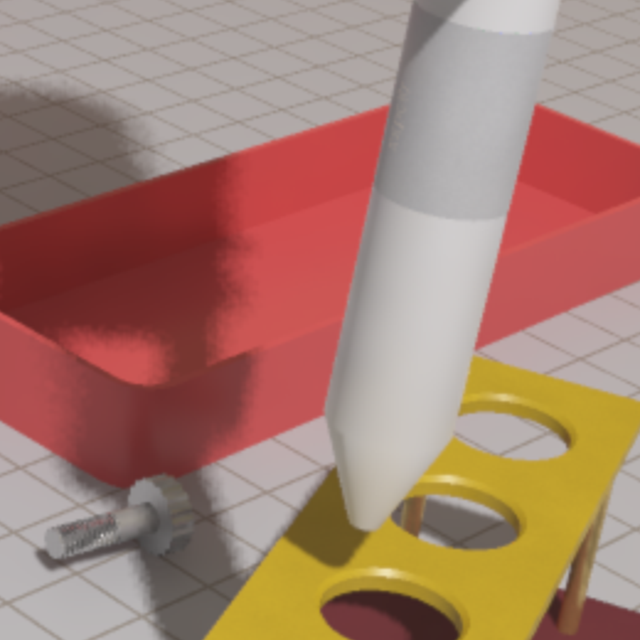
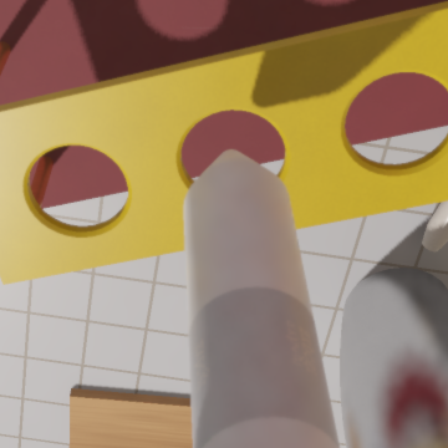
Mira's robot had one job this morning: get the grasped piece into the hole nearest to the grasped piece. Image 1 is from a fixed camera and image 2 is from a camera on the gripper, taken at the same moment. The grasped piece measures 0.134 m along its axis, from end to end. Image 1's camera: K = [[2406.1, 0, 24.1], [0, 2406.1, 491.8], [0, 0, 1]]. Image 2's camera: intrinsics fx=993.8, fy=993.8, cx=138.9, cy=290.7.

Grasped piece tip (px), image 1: (364, 522)
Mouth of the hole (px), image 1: (391, 610)
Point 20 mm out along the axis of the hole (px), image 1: (409, 520)
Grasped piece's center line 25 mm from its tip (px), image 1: (392, 404)
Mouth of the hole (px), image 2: (233, 159)
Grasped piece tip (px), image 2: (230, 160)
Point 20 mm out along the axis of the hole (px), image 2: (232, 200)
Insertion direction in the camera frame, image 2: [0.08, -0.60, 0.80]
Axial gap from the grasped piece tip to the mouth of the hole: 15.9 mm
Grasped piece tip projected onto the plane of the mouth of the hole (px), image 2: (231, 129)
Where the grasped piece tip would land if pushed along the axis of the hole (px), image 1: (351, 593)
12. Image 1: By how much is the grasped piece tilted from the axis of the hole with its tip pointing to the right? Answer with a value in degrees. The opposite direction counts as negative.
-2
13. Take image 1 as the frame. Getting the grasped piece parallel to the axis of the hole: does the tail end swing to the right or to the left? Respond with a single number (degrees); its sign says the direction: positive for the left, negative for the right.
2
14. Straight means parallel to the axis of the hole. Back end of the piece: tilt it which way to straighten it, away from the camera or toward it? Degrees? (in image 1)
Toward the camera, 3°
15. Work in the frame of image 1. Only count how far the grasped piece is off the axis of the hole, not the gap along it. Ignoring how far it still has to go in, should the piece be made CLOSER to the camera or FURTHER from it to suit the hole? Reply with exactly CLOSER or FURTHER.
CLOSER
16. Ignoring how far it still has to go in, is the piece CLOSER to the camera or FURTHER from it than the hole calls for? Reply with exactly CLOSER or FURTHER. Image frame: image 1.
FURTHER
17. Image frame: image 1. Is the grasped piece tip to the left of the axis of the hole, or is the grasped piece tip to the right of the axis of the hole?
Left
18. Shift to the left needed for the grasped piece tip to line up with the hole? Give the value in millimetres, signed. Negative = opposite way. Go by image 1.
-8.1
